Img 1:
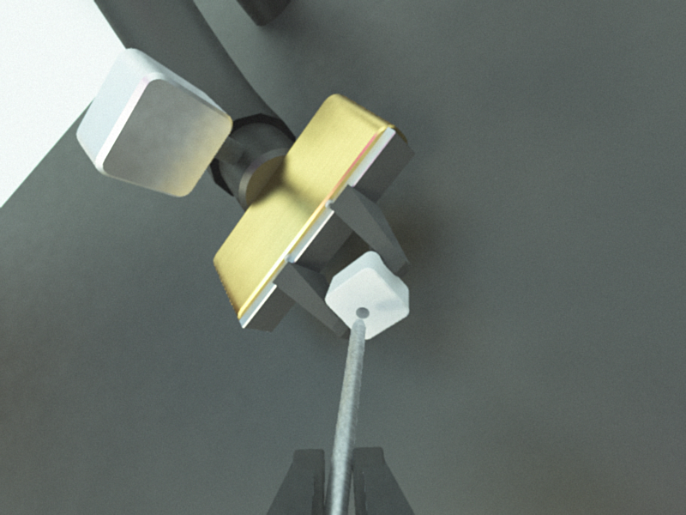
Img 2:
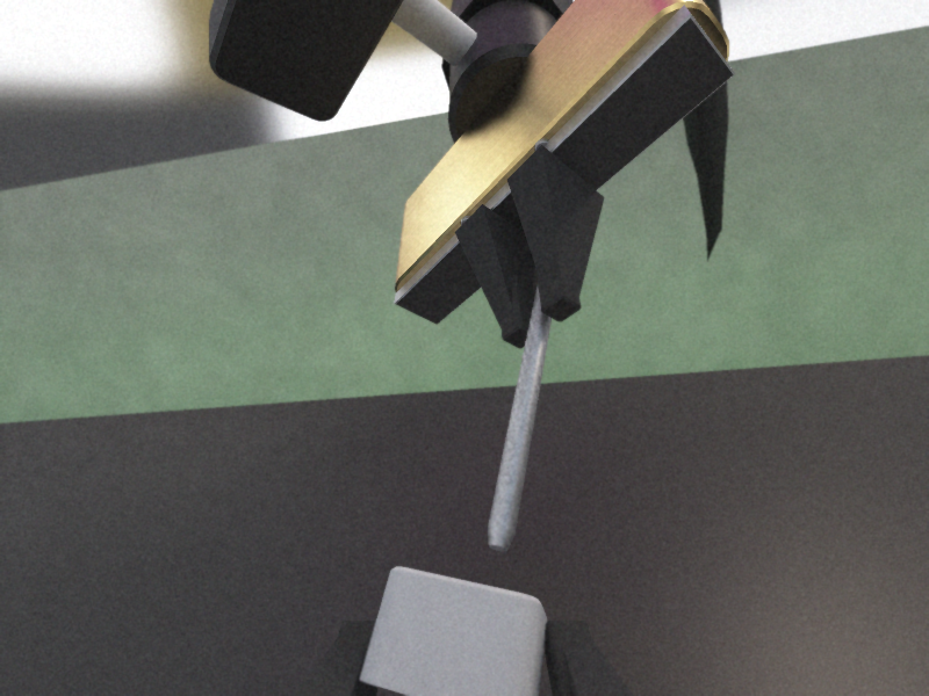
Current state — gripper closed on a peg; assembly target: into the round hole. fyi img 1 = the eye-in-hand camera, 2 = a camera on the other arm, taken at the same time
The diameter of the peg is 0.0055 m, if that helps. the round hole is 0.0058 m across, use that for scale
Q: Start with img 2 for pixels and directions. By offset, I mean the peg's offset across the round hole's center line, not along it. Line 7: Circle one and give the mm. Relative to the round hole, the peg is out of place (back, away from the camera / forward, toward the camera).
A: Forward, toward the camera, 1.0 mm

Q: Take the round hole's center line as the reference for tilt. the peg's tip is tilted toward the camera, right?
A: yes

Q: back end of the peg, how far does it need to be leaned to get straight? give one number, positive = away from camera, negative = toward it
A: -3°

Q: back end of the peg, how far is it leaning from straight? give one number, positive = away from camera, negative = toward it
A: +3°

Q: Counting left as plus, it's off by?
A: 0.7 mm

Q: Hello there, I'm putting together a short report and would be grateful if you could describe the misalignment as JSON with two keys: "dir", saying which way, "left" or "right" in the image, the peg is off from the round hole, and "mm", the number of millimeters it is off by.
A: {"dir": "left", "mm": 0.7}
